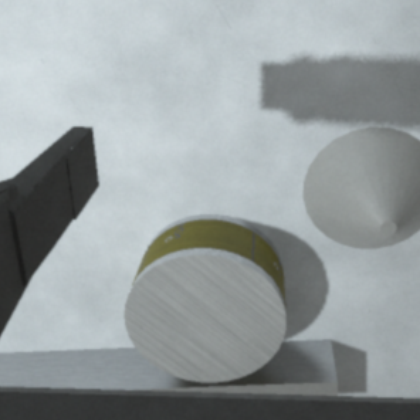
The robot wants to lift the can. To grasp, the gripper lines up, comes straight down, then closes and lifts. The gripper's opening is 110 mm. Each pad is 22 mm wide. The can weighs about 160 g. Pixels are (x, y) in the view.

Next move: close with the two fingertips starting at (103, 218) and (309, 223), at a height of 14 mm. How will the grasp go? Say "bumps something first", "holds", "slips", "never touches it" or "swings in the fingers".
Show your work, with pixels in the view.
Way in: clear.
The fingers overlap it by 21 mm from their tips.
They meet a corner or a slope.
That's too steep for friction to hold.
Answer: slips
